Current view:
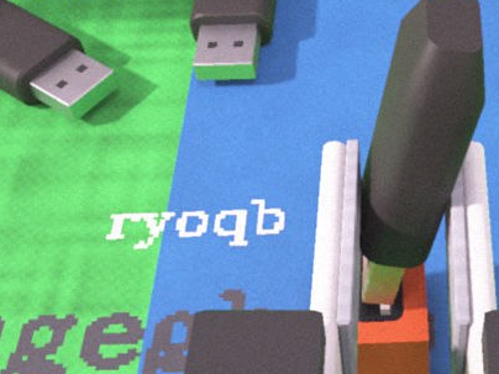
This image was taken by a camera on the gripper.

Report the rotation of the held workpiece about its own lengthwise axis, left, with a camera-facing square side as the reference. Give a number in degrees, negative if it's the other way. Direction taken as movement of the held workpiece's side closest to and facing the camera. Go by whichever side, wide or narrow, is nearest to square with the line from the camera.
-13
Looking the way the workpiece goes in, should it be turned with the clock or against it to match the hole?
Against it
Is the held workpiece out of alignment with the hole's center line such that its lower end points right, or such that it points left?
left
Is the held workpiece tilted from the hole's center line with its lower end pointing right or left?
left
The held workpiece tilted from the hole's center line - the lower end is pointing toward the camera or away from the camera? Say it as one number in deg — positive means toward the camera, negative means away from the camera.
1
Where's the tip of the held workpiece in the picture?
(377, 270)
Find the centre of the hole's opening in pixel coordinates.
(378, 278)
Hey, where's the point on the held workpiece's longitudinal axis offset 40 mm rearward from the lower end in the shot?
(440, 65)
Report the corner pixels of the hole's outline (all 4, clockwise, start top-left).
(361, 244), (394, 243), (396, 314), (361, 316)
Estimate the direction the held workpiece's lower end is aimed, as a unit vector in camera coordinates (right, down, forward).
[-0.20, 0.63, 0.75]
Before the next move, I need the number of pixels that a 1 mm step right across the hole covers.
6.8
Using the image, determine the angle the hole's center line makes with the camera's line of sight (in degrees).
33°
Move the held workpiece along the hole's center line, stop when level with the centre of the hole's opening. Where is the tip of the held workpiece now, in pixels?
(378, 278)
